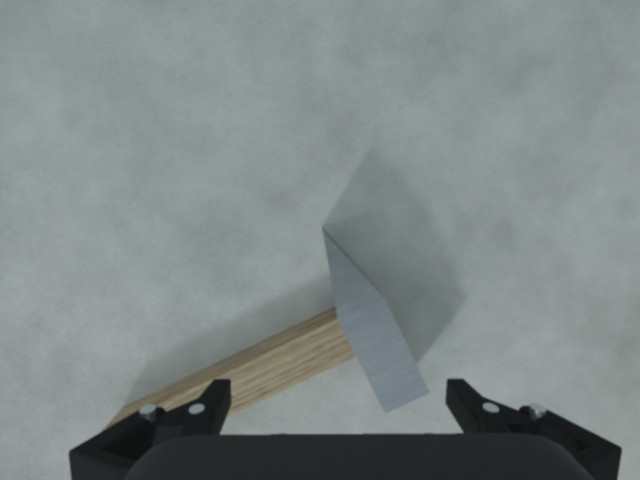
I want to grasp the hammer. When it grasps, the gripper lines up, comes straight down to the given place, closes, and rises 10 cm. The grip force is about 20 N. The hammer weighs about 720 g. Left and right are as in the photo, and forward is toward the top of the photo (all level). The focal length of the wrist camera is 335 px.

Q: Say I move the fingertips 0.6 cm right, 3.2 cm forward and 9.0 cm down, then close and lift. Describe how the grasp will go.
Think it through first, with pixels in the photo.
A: Open fingertips: (273, 260) and (403, 260)
Their height above the table: 0.9 cm
Way in: clear.
The fingers overlap it by 2.1 cm from their tips.
Width at the pads: 2.1 cm
Once gripped, the pads press on it about 20° from head-on.
Weight: about 720 g
Center of mass: (358, 332), 4.7 cm horizontally from the middle of where it's gripped
That's more twist than the pads can resist.
Answer: It swings in the fingers, since they grip too far from its center of mass.

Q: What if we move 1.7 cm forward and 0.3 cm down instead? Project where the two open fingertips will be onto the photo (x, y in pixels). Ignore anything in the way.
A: (231, 347) and (445, 347)

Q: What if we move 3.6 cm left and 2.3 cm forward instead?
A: (130, 335) and (353, 335)

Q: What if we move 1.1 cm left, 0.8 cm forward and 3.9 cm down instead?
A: (228, 329) and (394, 329)

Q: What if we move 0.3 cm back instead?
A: (231, 398) and (445, 397)
